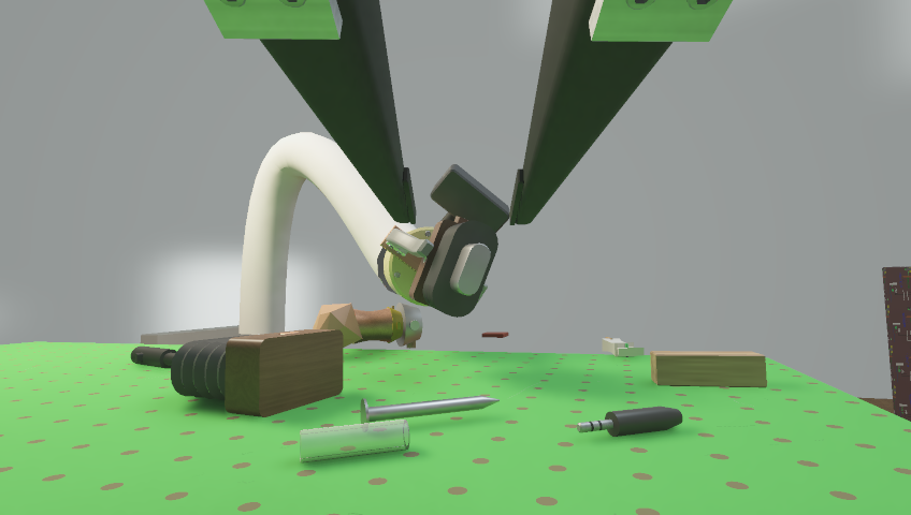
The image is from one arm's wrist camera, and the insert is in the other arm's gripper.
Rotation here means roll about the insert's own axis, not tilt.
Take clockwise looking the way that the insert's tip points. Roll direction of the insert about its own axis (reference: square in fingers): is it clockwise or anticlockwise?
clockwise
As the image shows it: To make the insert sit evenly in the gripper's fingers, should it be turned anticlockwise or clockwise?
clockwise
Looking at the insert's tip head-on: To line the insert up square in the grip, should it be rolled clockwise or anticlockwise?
clockwise
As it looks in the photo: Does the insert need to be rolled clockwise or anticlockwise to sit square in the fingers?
clockwise
